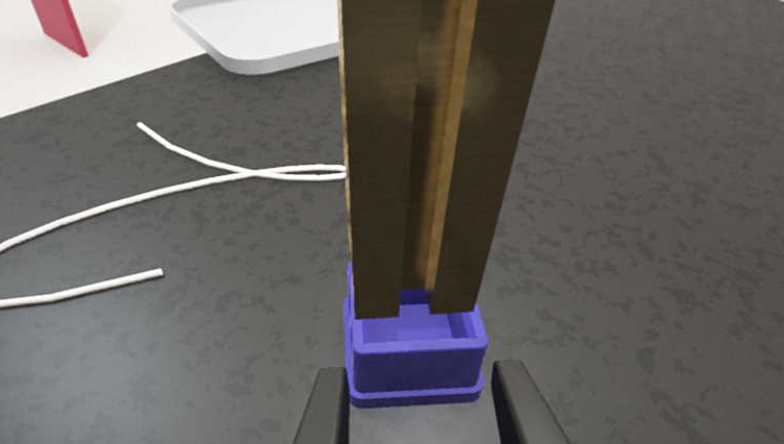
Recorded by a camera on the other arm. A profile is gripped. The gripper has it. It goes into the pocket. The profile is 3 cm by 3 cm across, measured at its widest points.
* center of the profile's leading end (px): (406, 269)
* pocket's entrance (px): (412, 299)
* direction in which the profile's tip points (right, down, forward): [0.01, 0.67, 0.75]
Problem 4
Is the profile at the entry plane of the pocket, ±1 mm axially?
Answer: no
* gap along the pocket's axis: 26 mm
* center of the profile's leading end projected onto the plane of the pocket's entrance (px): (401, 331)
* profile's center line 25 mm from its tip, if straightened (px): (412, 194)
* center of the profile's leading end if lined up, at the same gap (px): (419, 237)
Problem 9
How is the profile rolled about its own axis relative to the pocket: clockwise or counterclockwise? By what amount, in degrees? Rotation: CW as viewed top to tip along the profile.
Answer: 1 degree counterclockwise
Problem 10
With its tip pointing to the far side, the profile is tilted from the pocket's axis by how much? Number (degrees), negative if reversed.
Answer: 6
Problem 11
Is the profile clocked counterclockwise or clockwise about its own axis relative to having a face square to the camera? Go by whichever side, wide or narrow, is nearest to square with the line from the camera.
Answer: counterclockwise
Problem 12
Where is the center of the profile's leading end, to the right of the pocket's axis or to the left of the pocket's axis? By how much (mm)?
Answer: 3 mm left
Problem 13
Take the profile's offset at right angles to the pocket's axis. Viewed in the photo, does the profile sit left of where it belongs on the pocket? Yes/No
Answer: Yes
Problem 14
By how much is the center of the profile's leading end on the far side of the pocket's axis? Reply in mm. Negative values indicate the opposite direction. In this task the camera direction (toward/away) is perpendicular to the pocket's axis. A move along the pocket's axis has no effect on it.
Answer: -14
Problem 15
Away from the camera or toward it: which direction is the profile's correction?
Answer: Away from the camera.
